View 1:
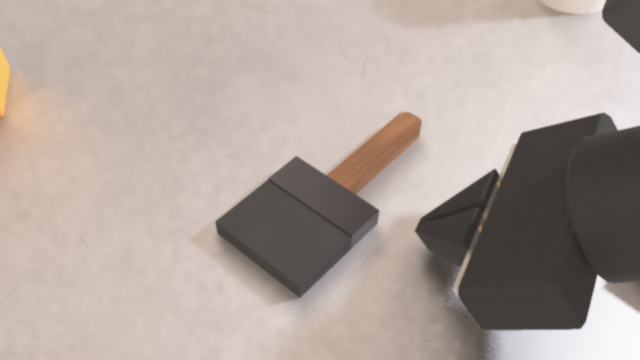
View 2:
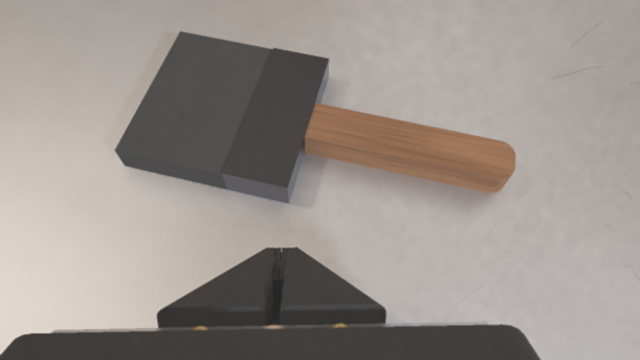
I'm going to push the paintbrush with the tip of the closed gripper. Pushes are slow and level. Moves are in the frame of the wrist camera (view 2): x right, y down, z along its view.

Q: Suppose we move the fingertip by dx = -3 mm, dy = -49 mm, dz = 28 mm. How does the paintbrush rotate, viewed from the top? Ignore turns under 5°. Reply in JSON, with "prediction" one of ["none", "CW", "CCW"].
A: {"prediction": "none"}

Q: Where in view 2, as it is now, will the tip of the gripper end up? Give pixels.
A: [281, 135]

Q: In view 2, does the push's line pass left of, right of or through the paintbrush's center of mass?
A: Through it
